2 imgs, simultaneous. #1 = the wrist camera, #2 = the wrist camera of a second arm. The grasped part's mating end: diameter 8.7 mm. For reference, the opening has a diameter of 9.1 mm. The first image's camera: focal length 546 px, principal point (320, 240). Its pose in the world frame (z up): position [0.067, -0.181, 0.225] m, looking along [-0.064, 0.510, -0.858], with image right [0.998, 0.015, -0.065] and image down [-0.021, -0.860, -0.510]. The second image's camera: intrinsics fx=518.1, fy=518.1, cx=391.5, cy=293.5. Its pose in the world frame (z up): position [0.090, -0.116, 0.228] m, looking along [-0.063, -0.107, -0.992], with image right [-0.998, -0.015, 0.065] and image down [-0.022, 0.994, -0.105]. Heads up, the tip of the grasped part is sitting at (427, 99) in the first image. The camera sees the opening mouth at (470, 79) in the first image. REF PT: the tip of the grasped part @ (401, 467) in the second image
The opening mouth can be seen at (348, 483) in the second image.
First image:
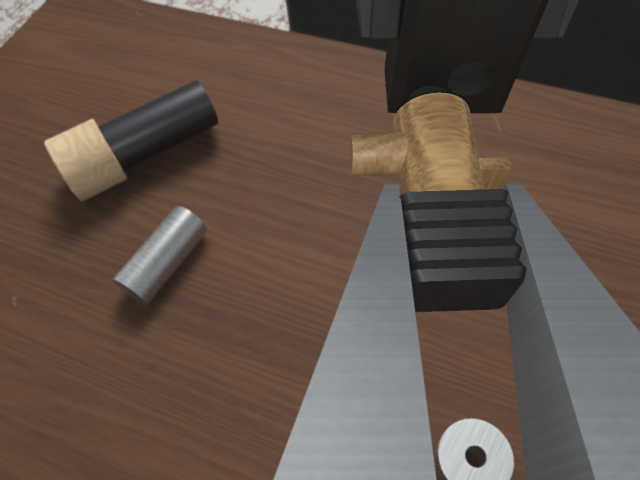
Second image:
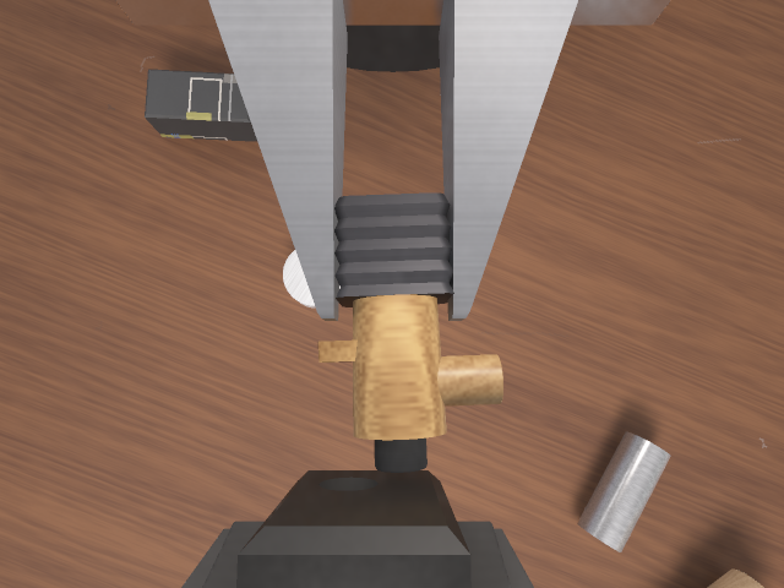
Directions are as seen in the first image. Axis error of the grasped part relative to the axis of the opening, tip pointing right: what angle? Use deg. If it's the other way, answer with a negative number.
-2
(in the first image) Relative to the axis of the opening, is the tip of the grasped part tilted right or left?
Left
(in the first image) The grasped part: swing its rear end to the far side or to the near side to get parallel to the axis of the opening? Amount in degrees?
Near side, 1°
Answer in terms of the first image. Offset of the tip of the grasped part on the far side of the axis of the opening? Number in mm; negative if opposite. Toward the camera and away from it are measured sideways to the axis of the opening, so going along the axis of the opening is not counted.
1.4
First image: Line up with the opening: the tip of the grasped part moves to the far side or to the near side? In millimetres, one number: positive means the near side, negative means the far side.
1.4
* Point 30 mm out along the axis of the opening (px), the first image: (493, 203)
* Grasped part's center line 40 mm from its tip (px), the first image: (457, 273)
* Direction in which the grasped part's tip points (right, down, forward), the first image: [-0.04, -0.88, 0.48]
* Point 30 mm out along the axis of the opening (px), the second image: (350, 293)
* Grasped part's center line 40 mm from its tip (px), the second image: (392, 230)
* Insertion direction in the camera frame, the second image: [0.00, 0.99, -0.13]
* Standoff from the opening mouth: 1.7 mm
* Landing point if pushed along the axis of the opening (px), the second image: (401, 478)
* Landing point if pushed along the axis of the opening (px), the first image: (426, 93)
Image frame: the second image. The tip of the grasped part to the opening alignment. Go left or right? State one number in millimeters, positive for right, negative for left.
-8.4
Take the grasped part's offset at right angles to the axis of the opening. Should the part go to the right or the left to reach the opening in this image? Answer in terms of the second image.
The left
